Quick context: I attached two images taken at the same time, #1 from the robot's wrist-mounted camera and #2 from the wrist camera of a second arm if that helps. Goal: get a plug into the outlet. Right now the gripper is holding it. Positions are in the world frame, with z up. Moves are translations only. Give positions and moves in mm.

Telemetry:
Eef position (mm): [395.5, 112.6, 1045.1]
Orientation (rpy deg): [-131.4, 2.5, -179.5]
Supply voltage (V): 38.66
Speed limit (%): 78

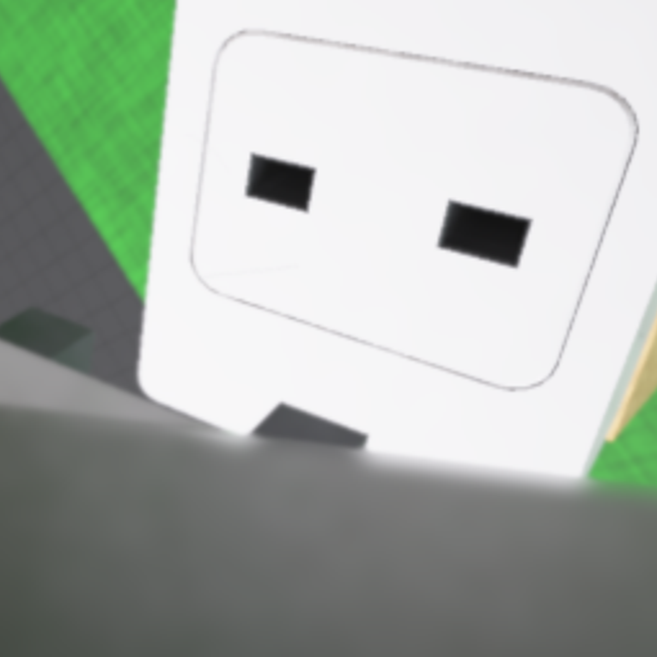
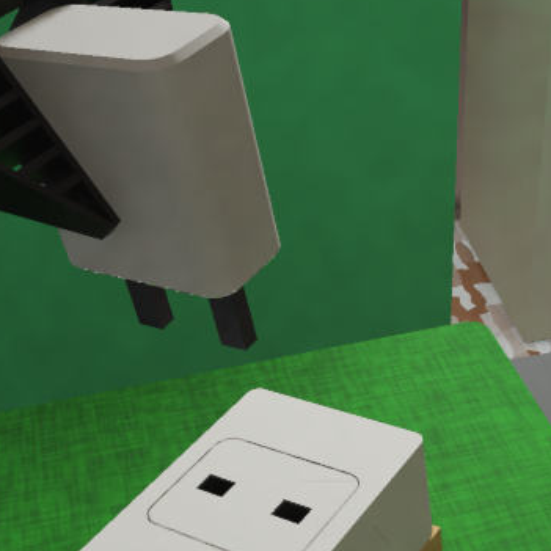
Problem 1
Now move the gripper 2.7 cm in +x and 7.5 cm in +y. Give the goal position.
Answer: [422.5, 187.6, 1045.1]
